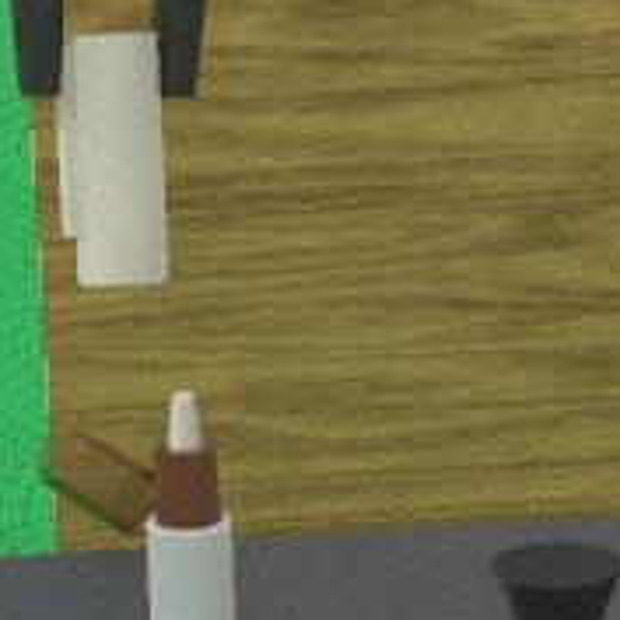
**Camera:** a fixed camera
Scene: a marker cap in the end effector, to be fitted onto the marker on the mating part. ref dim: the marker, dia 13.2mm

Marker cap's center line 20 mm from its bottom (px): [118, 175]
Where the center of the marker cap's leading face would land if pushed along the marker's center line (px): [129, 401]
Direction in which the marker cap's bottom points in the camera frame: [0.05, 0.97, 0.23]
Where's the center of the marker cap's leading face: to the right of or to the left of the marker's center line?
Left
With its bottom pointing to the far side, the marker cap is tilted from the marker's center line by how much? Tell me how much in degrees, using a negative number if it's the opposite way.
-12.2
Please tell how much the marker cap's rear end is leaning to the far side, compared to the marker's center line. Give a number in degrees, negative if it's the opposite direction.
12.2
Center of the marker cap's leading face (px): [123, 283]
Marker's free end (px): [183, 395]
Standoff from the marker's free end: 23.4 mm
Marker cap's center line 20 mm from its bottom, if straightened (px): [118, 179]
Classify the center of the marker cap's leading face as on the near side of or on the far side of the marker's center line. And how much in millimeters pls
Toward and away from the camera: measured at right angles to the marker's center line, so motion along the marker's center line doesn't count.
Unclear from this view: somewhere between 6.0 mm to the near side and 3.0 mm to the far side. A closer look or another angle would help.
